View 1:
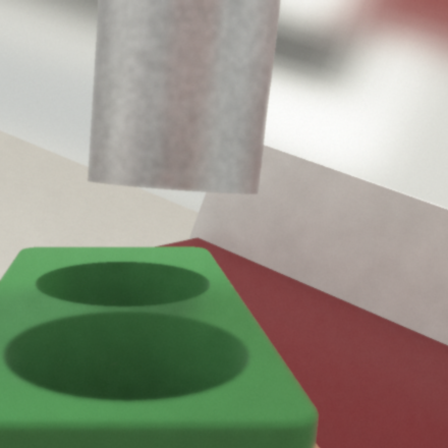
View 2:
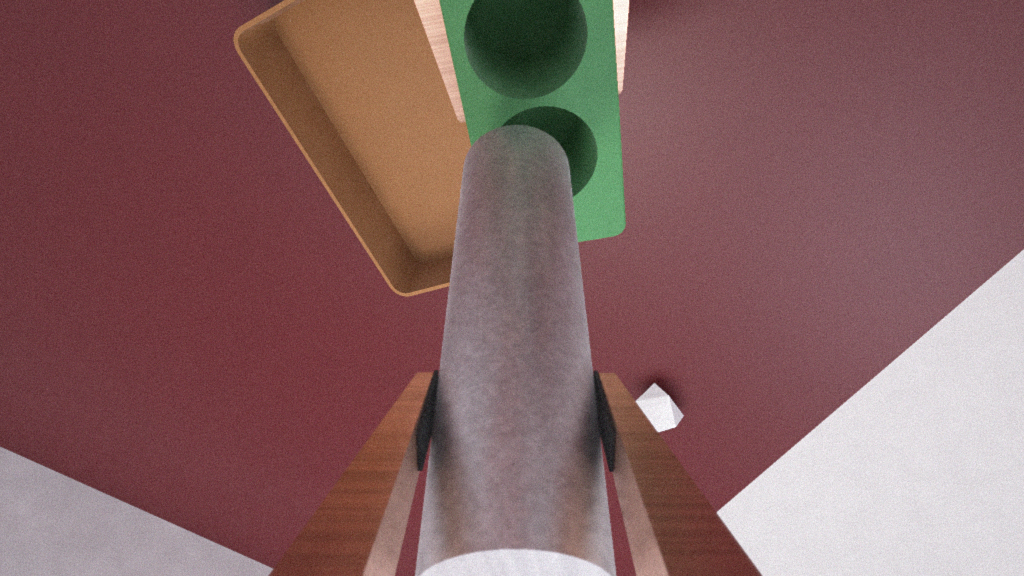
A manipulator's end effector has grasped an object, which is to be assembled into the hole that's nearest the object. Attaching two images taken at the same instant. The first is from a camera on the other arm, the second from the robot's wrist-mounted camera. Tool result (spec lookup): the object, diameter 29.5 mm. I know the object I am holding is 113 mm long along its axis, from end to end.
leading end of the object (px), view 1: [172, 186]
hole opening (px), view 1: [122, 281]
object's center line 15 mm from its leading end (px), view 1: [179, 96]
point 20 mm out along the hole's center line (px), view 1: [123, 176]
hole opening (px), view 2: [543, 159]
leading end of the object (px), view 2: [516, 173]
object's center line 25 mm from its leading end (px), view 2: [516, 227]
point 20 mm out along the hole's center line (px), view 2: [549, 190]
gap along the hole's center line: 19 mm
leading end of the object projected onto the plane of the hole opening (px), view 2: [512, 144]
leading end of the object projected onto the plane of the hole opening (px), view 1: [169, 290]

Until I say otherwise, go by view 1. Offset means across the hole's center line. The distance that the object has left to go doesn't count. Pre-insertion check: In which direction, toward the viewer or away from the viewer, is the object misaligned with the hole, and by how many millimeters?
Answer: Toward the viewer, 6 mm

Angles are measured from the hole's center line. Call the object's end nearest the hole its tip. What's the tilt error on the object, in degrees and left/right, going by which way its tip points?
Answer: 4° left

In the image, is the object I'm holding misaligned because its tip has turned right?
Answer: No

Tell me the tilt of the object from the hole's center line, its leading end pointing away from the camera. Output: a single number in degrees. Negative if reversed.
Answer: -4

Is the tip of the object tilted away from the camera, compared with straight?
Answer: No
